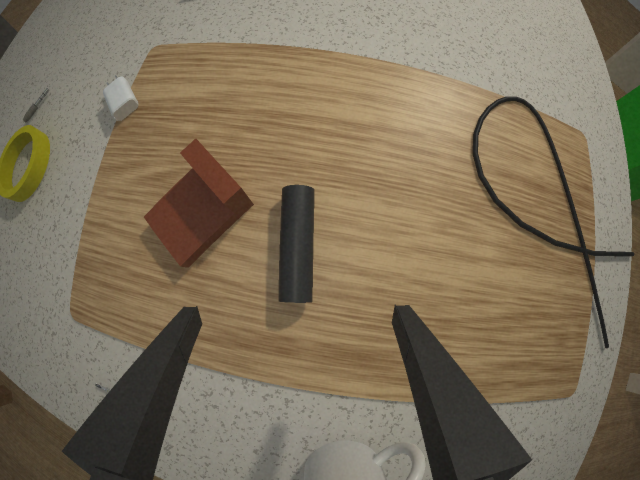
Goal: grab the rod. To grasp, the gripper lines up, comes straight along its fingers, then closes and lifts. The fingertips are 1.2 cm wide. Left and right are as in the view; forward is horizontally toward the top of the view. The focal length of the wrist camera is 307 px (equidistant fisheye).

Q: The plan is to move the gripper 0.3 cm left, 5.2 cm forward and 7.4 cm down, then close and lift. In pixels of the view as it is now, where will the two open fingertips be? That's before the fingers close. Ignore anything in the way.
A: [233, 236] and [362, 234]

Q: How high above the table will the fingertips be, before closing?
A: 2.7 cm

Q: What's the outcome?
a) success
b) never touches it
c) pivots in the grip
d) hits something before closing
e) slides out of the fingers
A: e
